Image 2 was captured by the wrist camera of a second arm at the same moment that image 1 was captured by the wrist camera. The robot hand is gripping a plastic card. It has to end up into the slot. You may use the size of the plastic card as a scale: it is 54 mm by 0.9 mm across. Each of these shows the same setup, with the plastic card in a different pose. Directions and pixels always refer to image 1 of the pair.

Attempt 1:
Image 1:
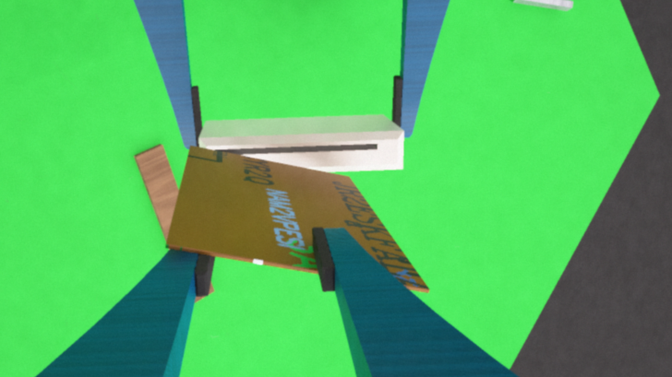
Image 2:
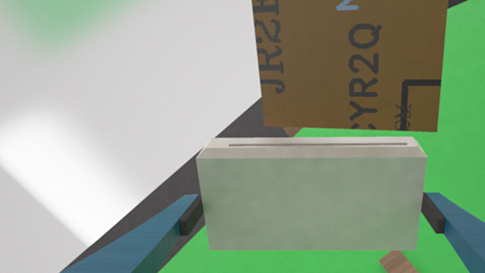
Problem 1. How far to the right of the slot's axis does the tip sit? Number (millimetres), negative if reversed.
-9
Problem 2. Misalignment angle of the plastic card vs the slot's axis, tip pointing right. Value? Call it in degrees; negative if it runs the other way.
-2
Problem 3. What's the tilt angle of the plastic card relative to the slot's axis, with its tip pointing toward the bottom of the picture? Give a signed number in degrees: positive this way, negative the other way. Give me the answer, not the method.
-1
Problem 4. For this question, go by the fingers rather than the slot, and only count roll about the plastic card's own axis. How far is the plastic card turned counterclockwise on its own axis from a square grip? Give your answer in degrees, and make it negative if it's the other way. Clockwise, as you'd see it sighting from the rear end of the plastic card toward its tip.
-14
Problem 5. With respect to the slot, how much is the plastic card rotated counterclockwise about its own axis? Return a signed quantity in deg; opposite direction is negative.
-14

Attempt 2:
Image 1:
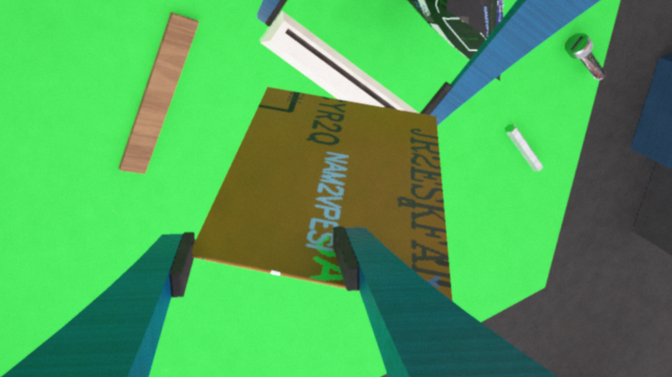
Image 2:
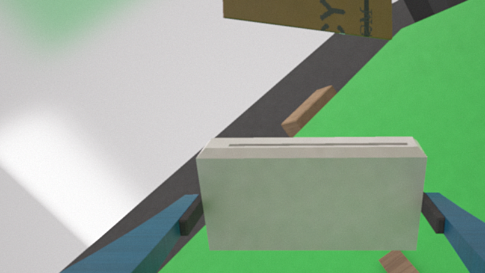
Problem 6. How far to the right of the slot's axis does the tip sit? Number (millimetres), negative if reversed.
-4
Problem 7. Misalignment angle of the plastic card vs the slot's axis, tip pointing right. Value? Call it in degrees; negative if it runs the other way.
+12
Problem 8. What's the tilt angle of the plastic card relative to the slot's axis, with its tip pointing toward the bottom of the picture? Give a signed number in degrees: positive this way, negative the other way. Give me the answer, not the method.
-18
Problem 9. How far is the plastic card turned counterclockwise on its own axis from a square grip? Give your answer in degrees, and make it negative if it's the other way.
-7
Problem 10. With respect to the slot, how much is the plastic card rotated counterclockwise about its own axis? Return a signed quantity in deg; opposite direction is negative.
+28
